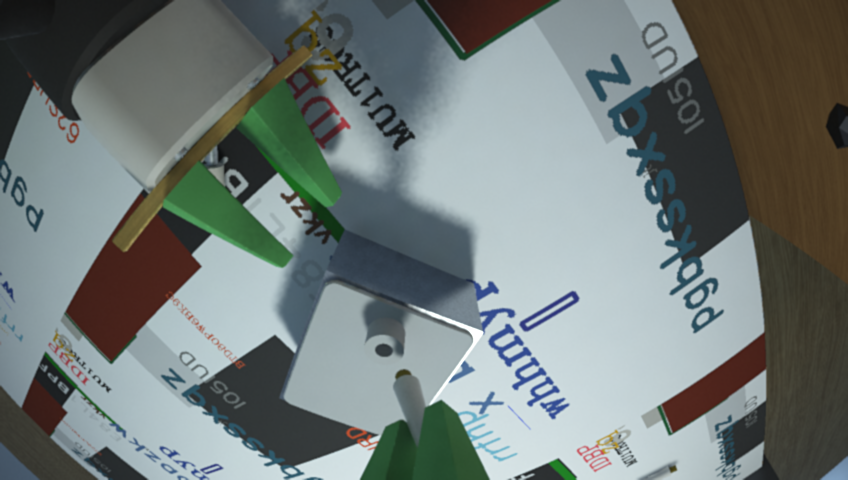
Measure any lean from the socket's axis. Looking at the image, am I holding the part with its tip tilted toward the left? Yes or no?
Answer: Yes
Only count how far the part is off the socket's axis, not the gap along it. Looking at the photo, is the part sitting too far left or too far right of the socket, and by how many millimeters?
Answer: Too far right, 8.4 mm
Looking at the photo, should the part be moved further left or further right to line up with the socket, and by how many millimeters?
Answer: Further left, 8.4 mm
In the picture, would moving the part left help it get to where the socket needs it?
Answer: Yes
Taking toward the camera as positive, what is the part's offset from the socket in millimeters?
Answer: -5.5 mm
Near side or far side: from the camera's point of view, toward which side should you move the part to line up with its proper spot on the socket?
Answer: Near side
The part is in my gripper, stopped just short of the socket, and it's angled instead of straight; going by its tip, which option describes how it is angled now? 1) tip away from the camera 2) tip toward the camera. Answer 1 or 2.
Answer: 1
